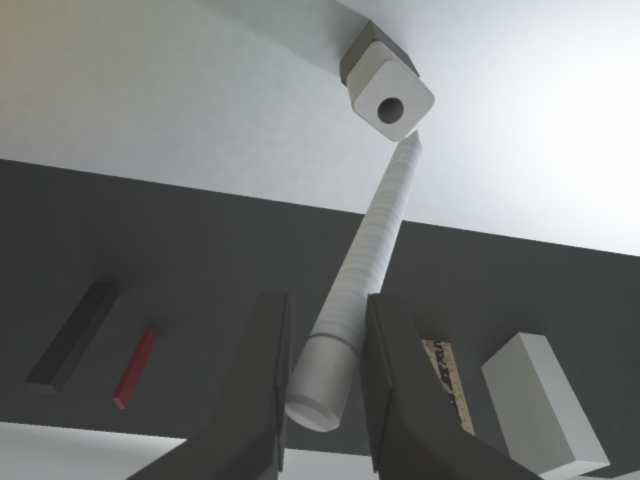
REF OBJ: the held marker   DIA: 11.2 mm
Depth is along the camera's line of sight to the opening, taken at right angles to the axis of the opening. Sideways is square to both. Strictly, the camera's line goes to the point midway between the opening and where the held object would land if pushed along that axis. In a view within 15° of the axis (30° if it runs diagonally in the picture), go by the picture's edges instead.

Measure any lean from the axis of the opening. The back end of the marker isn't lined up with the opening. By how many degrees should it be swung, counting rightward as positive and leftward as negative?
+17°

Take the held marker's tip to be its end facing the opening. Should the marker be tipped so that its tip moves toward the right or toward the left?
Its tip should move toward the left.

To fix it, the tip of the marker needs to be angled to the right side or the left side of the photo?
It needs to be angled to the left side.

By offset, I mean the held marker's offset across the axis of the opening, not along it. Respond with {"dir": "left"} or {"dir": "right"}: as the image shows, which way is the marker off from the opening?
{"dir": "right"}

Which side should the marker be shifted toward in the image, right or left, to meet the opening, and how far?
Left, 6.5 mm

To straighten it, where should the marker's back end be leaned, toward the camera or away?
It should be leaned away from the camera.

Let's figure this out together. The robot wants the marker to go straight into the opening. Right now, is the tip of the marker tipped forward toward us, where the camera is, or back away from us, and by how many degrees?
Back away from us, 12 degrees.

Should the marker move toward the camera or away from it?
toward

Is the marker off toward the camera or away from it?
away
